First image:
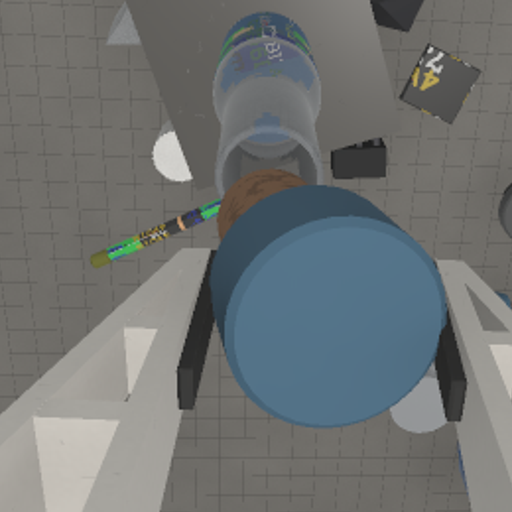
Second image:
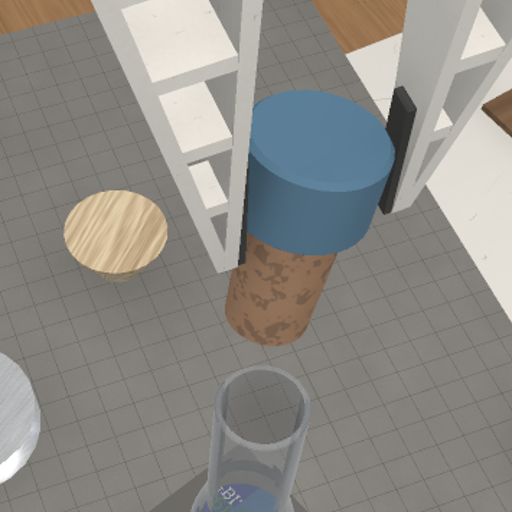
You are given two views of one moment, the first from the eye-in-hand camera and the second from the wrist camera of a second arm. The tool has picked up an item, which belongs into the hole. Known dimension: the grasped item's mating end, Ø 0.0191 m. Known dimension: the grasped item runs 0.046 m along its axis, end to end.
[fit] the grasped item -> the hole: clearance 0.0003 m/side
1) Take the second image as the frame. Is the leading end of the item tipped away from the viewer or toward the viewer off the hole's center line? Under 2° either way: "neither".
toward
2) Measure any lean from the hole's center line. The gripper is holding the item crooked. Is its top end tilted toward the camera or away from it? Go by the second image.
away
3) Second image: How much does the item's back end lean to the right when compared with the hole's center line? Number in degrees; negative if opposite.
5
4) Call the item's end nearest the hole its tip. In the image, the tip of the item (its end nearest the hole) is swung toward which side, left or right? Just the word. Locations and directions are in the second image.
left
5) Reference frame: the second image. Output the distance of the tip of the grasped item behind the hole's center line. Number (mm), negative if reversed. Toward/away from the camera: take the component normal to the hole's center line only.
3.3
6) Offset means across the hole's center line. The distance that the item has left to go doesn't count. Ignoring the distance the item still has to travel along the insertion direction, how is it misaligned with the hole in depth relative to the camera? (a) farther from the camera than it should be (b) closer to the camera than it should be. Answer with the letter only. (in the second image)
a
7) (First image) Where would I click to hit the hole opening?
(269, 178)
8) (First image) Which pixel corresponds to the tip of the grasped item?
(269, 220)
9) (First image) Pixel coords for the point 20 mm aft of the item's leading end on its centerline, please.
(294, 258)
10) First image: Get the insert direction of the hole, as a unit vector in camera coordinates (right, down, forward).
[-0.07, -0.42, 0.90]
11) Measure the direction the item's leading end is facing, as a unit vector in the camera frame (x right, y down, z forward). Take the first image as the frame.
[-0.24, -0.32, 0.92]
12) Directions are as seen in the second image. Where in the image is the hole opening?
(262, 406)
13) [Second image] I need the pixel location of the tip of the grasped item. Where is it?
(266, 313)
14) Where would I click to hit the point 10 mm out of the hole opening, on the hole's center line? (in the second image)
(266, 385)
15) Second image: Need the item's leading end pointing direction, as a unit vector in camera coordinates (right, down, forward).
[-0.13, 0.60, 0.79]
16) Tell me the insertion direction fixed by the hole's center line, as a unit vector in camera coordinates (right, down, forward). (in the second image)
[0.00, 0.47, 0.88]
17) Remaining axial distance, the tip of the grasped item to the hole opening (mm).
33.1 mm
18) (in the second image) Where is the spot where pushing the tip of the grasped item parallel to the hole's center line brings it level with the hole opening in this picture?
(254, 392)
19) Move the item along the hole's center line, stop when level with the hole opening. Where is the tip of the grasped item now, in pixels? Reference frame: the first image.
(267, 159)
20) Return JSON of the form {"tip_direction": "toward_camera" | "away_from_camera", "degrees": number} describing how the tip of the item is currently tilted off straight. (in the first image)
{"tip_direction": "away_from_camera", "degrees": 5}
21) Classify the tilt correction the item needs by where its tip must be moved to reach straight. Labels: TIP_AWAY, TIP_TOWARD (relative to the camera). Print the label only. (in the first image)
TIP_TOWARD
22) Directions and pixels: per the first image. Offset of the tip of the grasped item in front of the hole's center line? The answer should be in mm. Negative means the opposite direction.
4.2
